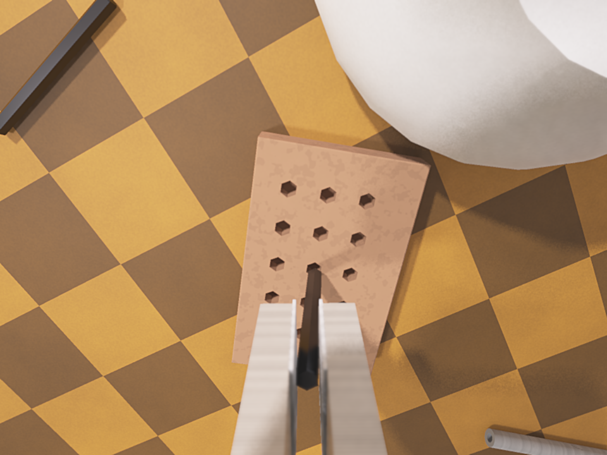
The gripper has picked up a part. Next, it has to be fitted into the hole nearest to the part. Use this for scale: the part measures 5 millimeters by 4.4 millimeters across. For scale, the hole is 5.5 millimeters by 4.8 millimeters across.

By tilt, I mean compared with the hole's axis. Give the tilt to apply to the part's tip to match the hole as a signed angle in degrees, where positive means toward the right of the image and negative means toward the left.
-3°

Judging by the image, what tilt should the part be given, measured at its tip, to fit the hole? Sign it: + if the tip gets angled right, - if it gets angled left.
-3°

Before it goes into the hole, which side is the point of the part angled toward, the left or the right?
It's angled toward the right.

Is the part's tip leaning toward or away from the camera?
It's leaning away from the camera.

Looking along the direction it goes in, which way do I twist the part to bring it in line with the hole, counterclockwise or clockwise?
Twist it 10° clockwise.

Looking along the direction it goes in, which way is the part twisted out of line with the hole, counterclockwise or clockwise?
It's twisted 10° counterclockwise out of line.

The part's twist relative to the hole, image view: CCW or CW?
CCW
